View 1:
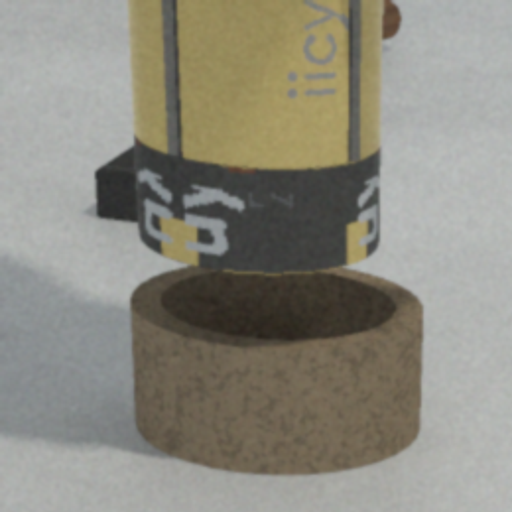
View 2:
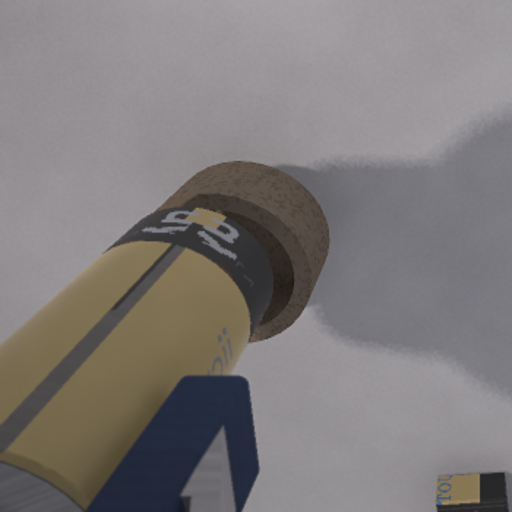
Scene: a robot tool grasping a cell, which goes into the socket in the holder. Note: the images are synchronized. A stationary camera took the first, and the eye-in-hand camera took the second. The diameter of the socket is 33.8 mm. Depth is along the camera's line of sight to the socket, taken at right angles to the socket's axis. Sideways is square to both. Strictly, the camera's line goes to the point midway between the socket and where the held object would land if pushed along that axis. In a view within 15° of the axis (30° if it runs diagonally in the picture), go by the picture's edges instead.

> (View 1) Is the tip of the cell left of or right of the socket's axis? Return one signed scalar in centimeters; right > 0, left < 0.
-0.26
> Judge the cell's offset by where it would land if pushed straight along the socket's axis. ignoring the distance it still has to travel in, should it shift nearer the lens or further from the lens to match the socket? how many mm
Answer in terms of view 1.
further from the lens, 6.6 mm
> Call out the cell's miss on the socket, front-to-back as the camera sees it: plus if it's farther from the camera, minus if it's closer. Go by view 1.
-6.6 mm
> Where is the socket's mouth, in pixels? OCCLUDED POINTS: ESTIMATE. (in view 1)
[280, 302]
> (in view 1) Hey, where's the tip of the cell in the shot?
[261, 239]
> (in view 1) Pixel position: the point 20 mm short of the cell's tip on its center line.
[258, 98]
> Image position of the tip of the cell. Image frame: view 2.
[197, 274]
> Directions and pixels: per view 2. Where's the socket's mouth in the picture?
[223, 272]
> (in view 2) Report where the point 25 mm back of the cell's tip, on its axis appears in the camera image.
[137, 350]
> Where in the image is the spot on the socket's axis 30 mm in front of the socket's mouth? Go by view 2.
[162, 359]
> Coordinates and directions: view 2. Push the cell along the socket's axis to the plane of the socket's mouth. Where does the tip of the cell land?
[218, 246]
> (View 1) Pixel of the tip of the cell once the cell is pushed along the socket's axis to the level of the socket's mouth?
[262, 316]
